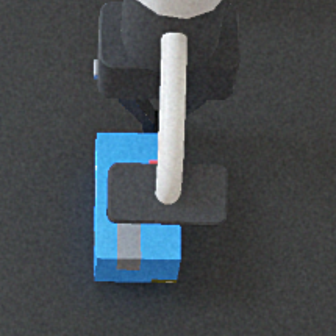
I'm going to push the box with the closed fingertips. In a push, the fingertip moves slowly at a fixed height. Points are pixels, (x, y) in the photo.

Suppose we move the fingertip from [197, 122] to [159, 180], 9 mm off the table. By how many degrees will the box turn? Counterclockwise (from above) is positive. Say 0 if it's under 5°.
0
